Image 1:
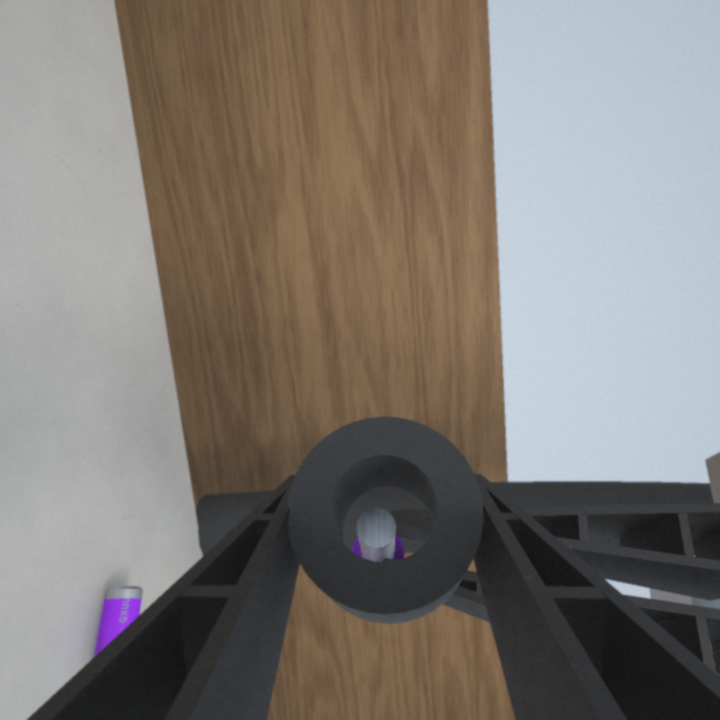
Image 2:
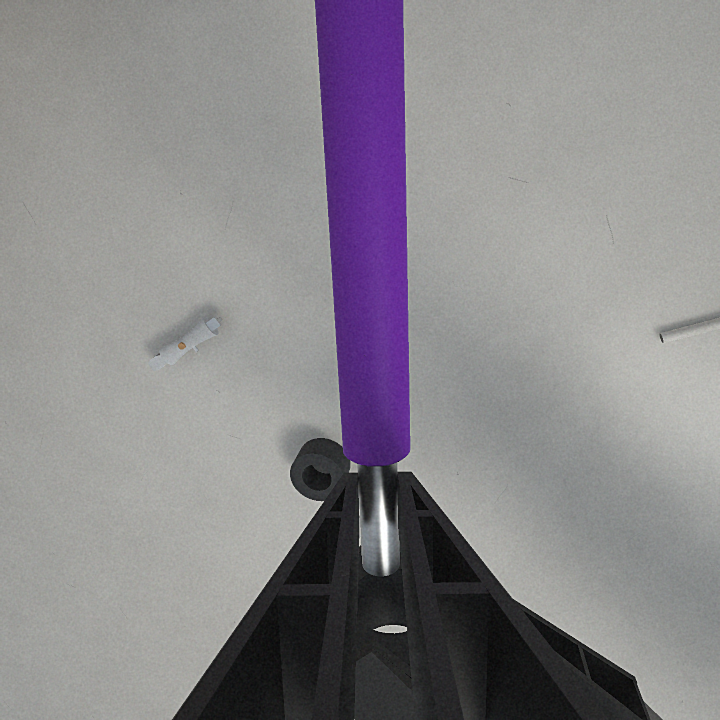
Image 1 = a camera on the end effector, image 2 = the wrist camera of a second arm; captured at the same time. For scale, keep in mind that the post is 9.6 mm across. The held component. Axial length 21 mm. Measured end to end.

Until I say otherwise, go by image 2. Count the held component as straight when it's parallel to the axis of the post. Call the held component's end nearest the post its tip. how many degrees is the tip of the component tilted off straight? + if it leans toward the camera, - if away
+2°
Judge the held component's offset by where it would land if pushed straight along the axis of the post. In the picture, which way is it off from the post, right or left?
right
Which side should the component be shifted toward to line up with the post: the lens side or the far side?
the far side
